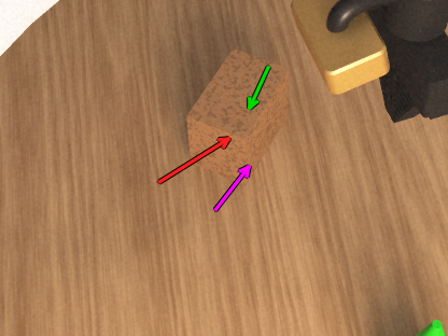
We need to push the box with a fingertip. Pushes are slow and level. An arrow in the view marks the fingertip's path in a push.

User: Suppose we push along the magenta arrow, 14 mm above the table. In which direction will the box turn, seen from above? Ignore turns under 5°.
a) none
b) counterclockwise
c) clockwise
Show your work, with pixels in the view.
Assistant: The push goes from [215, 209] to [248, 166].
In the view, it goes mostly up.
The center of mass is at [239, 116]. Projected to the push's height, it's at [239, 129].
The push's line passes right of the center of mass.
Pushing up, right of the center of mass, turns it counterclockwise.
Answer: b
